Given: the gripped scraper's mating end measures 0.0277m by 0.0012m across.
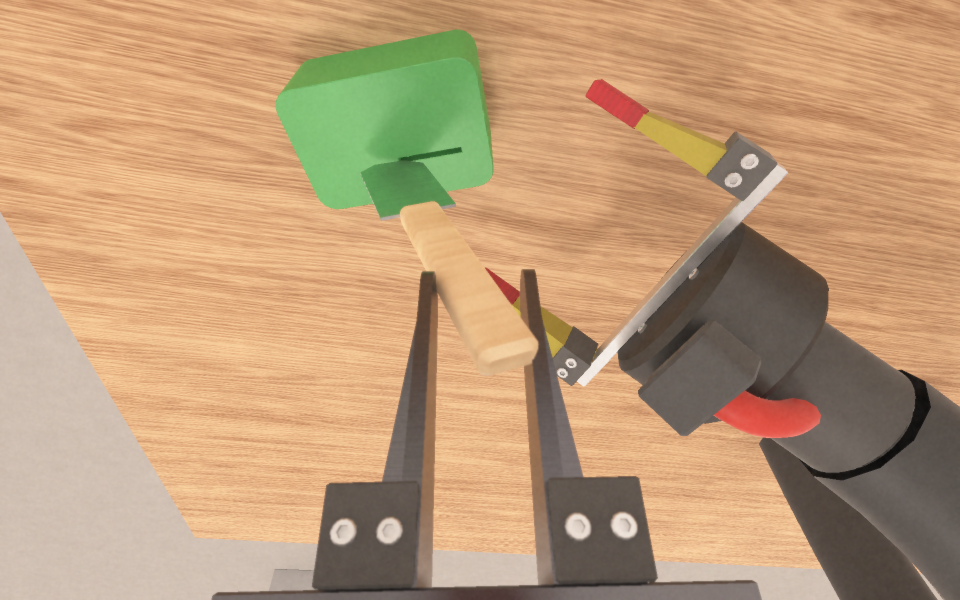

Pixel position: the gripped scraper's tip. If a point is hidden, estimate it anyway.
(388, 163)
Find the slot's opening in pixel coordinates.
(430, 155)
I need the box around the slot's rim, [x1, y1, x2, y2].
[398, 147, 462, 163]
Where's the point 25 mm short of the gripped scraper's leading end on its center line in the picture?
(400, 181)
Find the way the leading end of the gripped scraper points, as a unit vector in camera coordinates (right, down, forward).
[-0.34, -0.53, 0.78]
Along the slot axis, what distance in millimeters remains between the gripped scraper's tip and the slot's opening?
2.3 mm
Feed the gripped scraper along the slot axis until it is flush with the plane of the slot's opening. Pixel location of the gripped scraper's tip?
(389, 160)
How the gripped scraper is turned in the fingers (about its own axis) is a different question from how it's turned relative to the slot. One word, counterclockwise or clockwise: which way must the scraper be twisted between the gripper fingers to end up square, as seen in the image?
clockwise
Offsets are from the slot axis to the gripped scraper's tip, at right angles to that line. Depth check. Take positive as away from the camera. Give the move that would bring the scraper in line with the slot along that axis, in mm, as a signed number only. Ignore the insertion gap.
-7.3
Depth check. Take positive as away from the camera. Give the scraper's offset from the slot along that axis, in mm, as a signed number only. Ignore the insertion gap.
+7.3
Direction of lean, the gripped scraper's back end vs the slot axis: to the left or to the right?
right
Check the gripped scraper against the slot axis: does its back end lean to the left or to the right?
right
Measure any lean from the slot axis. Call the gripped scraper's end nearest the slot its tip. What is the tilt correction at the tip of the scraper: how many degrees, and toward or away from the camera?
15° toward the camera
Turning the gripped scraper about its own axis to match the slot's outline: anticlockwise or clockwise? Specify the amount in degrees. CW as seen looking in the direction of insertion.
9° anticlockwise
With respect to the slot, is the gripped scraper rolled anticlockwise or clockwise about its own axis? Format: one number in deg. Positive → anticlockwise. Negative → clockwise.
-9
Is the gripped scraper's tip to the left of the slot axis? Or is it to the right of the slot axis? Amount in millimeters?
17.2 mm left
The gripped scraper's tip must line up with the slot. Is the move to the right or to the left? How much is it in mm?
17.2 mm right
